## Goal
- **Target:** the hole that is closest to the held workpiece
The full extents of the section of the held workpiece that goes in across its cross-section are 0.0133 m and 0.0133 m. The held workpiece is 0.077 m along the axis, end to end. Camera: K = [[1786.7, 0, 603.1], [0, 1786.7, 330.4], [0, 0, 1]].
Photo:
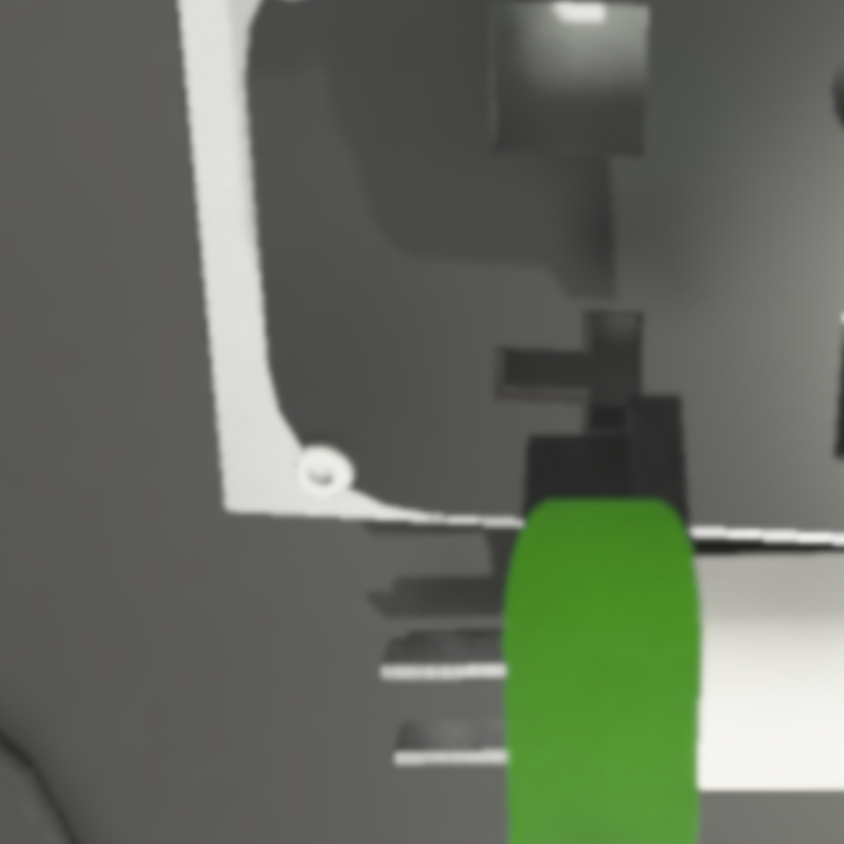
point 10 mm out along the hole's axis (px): (557, 423)
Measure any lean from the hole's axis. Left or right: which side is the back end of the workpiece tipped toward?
Right
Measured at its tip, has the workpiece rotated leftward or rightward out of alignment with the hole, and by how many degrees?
Leftward, 6°
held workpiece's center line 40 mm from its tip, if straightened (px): (556, 739)
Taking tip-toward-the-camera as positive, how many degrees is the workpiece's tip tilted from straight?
6 degrees
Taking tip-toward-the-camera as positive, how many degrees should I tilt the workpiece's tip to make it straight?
-6 degrees
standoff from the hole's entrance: 24 mm
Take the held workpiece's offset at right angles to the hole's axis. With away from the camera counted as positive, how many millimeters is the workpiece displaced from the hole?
-5 mm
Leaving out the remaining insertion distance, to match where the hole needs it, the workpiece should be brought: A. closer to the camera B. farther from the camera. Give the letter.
B
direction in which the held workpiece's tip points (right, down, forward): [0.00, -0.53, 0.85]
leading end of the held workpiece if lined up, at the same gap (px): (541, 495)
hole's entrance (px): (568, 377)
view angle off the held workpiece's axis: 36°
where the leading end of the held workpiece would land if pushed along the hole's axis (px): (622, 339)
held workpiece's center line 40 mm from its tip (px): (603, 795)
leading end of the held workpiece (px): (603, 453)
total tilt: 8°
